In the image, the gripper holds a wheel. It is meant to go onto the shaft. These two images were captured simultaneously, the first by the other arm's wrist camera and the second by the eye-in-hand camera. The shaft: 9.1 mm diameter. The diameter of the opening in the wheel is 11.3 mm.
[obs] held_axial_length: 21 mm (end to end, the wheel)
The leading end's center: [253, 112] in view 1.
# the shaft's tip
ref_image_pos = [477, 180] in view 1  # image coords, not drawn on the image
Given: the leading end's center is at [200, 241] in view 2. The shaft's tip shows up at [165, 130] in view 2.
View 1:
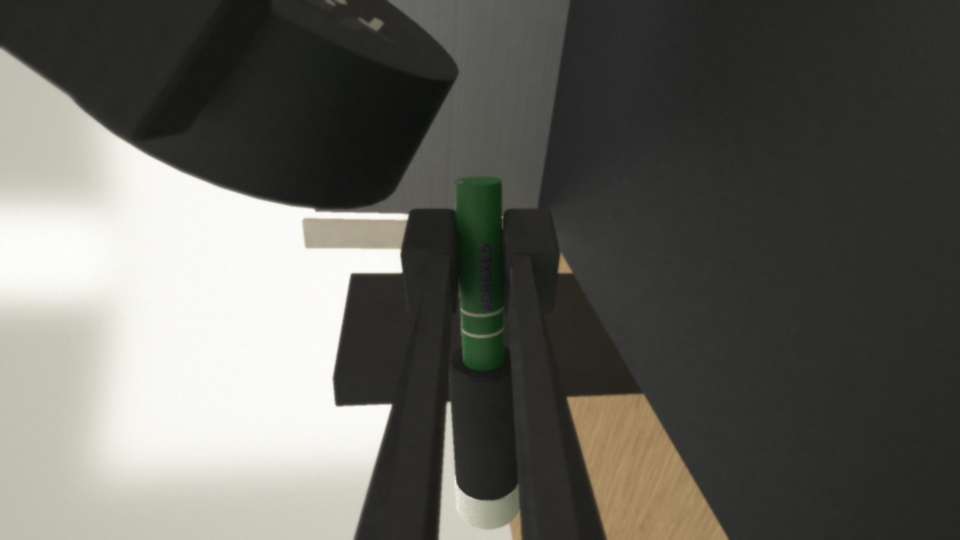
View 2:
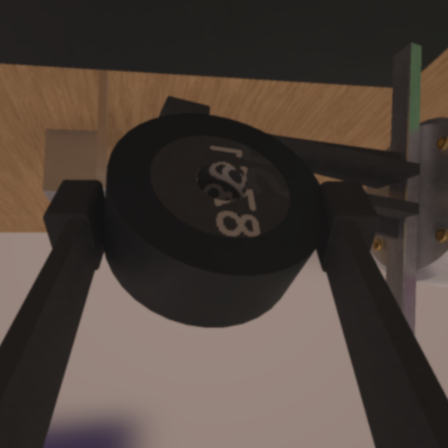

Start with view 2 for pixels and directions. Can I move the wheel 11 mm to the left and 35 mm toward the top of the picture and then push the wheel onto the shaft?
No. Tilt the wheel's rear end 13° to the left and 31° toward the bottom of the picture, pivoting on its leading end. Then make that move, and push it straight on.
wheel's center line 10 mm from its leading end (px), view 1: [274, 51]
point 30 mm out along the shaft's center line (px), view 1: [471, 2]
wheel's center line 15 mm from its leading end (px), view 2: [215, 200]
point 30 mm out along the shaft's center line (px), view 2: [150, 79]
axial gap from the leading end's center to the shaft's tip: 14 mm
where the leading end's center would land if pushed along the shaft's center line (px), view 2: [201, 247]
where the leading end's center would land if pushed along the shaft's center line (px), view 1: [271, 204]
